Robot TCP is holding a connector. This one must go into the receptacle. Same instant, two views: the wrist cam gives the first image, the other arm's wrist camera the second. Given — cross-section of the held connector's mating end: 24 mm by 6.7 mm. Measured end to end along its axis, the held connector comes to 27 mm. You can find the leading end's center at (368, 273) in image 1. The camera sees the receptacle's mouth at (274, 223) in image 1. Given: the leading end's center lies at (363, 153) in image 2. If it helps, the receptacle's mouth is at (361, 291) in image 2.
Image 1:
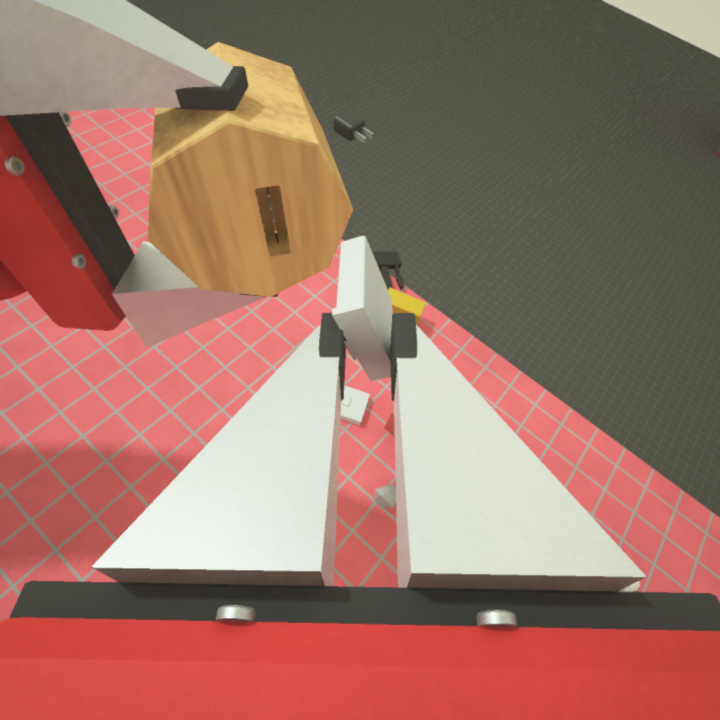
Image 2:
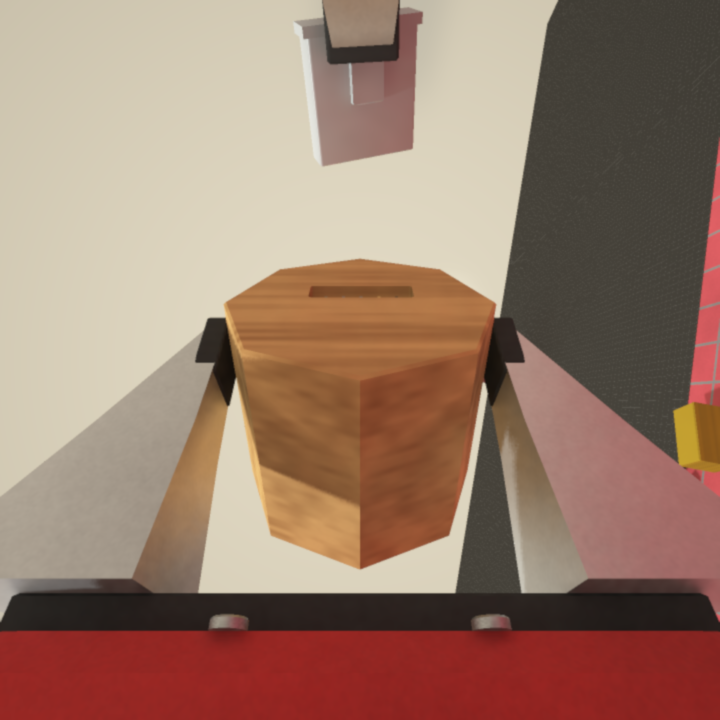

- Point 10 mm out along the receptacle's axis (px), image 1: (278, 244)
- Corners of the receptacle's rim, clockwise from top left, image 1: (254, 188), (279, 185), (291, 253), (269, 256)
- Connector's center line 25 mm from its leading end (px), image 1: (367, 341)
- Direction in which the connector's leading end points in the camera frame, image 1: [0.02, -0.78, 0.63]
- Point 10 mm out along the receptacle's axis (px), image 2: (361, 249)
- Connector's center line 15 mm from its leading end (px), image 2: (360, 84)
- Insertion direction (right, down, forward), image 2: [0.00, 0.85, 0.52]
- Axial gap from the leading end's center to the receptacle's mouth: 0.0271 m
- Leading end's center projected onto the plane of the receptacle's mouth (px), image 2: (363, 260)
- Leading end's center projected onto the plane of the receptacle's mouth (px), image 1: (346, 214)

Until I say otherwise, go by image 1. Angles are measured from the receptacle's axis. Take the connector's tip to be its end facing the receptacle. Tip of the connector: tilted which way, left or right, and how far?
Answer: 14° to the right

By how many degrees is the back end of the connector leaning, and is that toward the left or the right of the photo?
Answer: 14°, toward the left.

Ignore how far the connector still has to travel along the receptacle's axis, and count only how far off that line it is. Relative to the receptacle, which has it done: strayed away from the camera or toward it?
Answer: away

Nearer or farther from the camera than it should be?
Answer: farther

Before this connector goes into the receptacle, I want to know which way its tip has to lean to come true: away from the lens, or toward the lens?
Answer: Toward the lens

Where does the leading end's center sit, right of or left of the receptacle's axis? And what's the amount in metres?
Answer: Right, 0.0221 m

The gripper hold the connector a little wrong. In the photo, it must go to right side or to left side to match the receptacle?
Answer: Left side

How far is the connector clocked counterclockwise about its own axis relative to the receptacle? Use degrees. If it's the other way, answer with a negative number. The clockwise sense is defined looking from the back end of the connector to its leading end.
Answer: 19

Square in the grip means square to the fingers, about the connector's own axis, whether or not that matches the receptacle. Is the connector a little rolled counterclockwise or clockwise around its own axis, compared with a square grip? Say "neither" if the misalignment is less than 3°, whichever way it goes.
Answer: Counterclockwise
